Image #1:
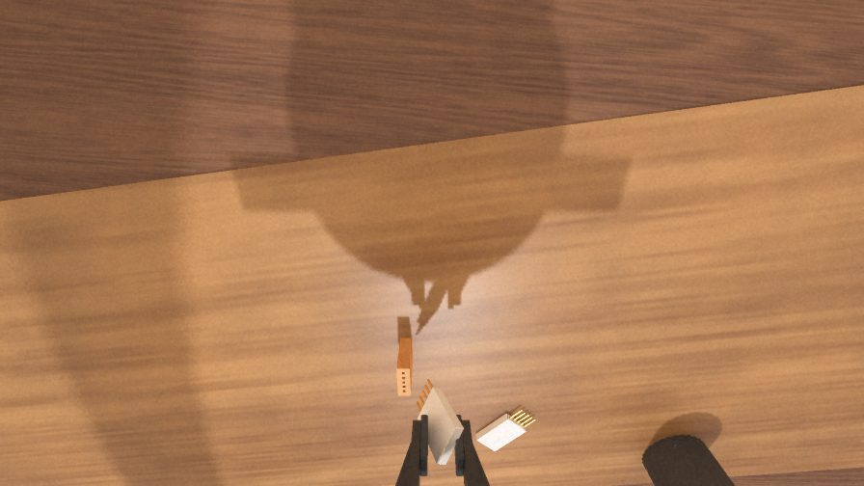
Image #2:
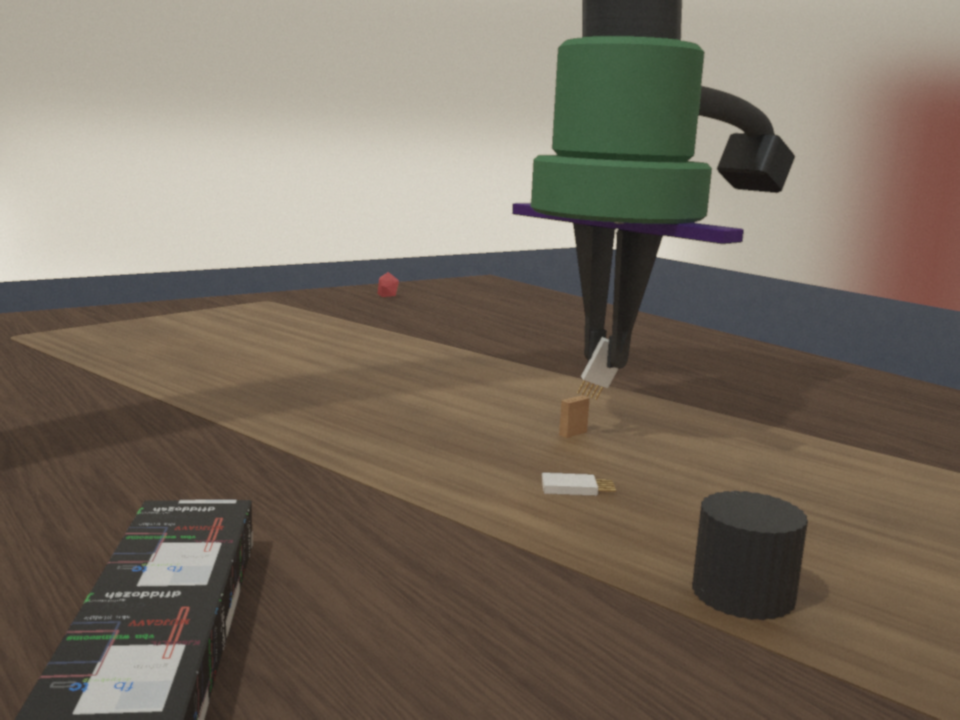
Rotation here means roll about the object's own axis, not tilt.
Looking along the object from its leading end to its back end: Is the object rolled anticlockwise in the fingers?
Yes
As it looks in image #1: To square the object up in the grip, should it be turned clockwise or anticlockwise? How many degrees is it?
26° anticlockwise
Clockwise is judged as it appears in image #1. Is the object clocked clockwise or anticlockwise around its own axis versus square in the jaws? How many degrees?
26° clockwise
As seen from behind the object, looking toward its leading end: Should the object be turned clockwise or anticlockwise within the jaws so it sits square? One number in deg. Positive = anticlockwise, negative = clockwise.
26
